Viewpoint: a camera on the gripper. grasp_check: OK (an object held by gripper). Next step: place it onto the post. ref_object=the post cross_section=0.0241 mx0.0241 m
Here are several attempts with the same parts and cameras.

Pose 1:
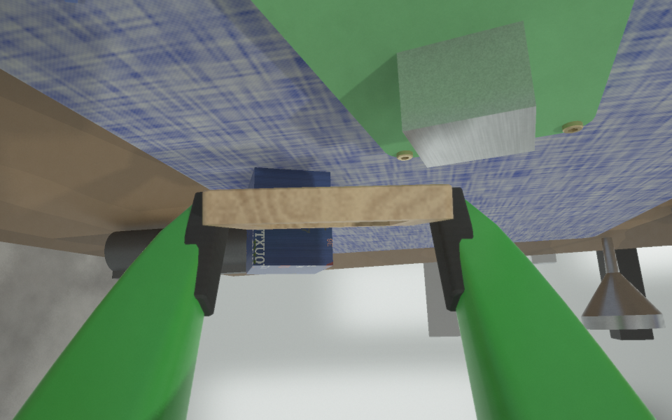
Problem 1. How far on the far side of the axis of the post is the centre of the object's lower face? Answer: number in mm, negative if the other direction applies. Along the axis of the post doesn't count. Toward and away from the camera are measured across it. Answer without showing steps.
+7.9
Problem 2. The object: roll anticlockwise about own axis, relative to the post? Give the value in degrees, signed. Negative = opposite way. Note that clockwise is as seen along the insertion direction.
-22.5
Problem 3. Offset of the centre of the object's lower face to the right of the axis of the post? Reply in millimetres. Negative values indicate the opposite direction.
-32.2

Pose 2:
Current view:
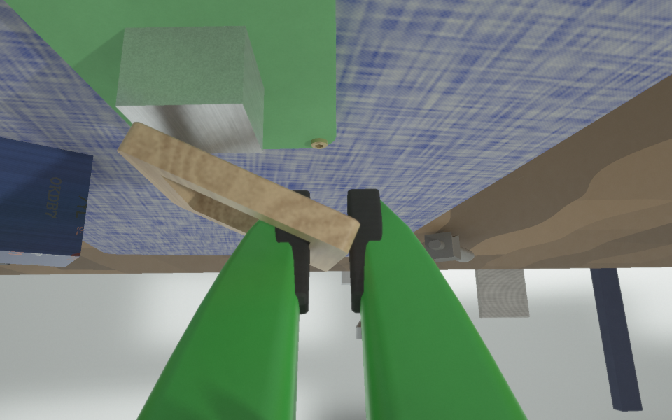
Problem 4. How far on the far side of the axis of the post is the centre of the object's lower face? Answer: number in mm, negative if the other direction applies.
+7.9
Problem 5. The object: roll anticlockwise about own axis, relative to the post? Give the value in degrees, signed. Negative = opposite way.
-7.1
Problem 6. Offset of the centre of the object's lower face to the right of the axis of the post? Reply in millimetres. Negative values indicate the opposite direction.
+13.1

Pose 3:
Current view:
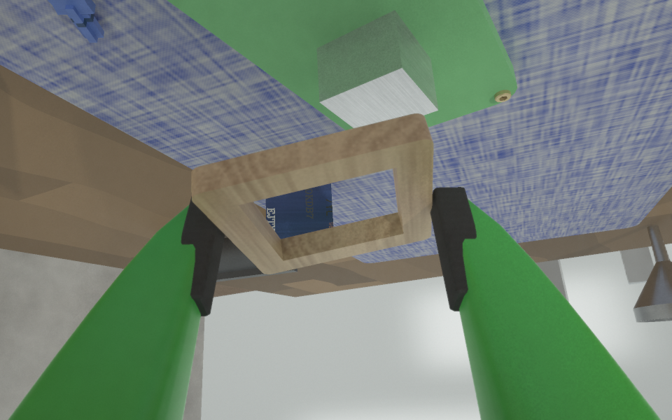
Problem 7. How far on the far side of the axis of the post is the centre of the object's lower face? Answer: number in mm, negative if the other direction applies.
-10.5
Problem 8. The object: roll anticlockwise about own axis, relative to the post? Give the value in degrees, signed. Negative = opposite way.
-23.9
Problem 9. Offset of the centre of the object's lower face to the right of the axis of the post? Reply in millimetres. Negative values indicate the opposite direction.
-15.2

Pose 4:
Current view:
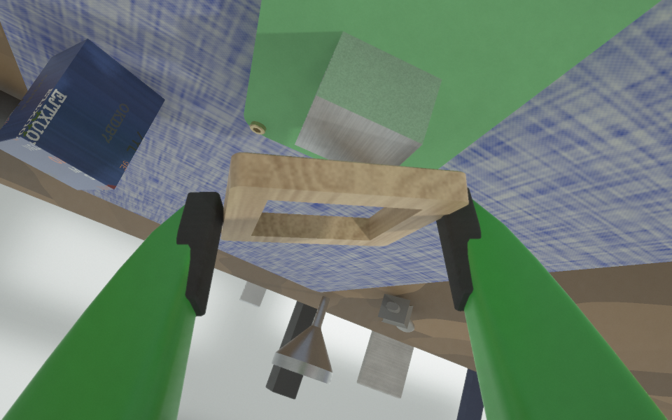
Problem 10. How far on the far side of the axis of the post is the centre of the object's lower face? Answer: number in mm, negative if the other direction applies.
+6.3
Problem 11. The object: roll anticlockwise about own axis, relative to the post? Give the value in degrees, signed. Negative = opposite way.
-0.7
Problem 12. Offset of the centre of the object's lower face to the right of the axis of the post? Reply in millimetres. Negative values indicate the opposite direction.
-1.1

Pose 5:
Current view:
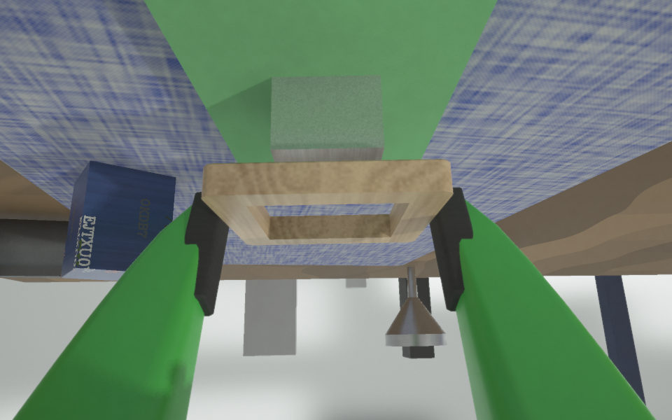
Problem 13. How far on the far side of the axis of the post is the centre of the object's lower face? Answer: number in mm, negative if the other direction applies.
0.0
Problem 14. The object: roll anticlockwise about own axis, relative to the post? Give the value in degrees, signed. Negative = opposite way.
0.0
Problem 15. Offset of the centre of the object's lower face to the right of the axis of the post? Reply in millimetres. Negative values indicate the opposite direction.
0.0

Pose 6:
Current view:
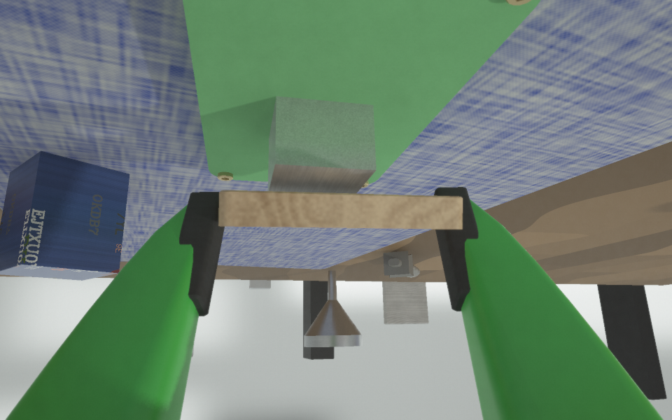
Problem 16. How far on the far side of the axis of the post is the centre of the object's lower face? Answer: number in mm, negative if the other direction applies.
-10.5
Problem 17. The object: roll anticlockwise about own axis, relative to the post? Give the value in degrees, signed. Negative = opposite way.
+1.2
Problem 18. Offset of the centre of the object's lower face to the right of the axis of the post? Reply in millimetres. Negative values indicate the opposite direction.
+2.3

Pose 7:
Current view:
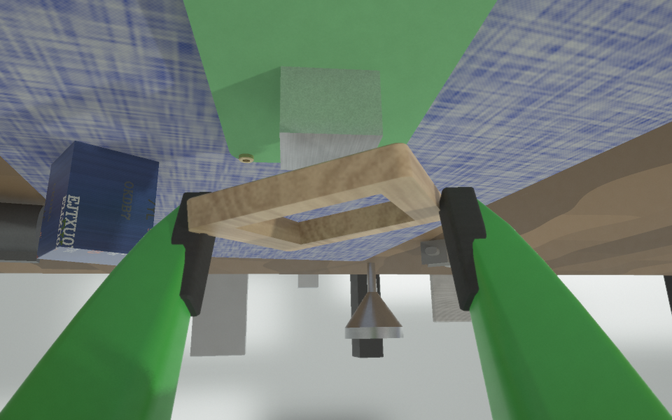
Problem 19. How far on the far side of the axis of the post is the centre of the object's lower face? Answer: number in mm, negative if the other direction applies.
-7.8
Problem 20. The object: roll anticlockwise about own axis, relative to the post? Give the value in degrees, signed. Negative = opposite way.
+27.5
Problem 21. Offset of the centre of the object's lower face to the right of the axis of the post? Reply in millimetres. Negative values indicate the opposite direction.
+0.4

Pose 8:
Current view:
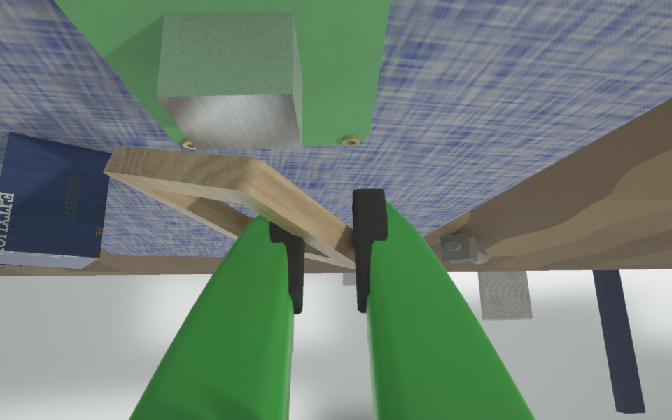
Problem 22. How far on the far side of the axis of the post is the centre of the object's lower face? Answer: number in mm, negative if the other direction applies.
+16.3
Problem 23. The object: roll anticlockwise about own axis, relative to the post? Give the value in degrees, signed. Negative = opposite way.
+31.4
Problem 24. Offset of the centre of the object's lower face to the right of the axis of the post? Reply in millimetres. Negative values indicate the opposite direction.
+3.2
